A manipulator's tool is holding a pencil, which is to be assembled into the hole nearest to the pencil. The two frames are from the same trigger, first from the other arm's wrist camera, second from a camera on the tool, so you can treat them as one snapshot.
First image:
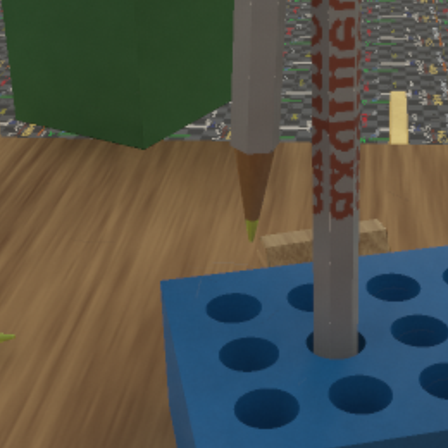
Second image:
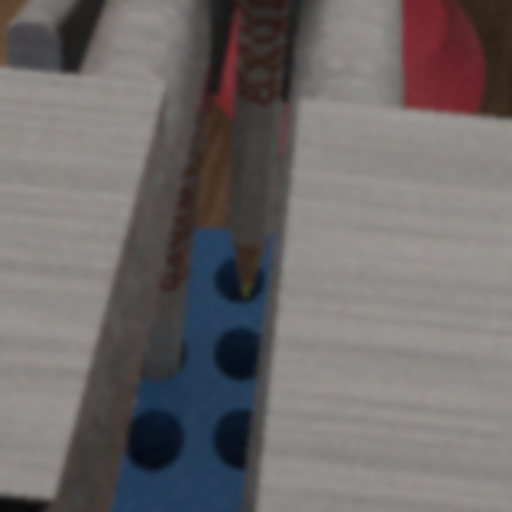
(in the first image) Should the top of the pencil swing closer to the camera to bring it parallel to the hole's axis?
No
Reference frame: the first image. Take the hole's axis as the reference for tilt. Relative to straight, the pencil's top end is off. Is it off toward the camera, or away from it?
toward
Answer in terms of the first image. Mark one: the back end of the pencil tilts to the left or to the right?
right
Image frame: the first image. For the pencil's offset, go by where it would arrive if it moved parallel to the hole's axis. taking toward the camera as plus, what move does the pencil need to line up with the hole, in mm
+1.3 mm
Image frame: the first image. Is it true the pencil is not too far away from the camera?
No
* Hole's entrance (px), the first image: [249, 354]
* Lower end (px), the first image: [251, 241]
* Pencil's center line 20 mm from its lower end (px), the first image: [255, 120]
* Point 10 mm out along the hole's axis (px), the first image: [247, 298]
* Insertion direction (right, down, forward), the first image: [0.02, 0.93, 0.38]
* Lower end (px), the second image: [245, 295]
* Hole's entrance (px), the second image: [241, 353]
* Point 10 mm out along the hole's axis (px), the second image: [246, 321]
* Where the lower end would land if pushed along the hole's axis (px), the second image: [234, 360]
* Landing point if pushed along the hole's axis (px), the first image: [254, 348]
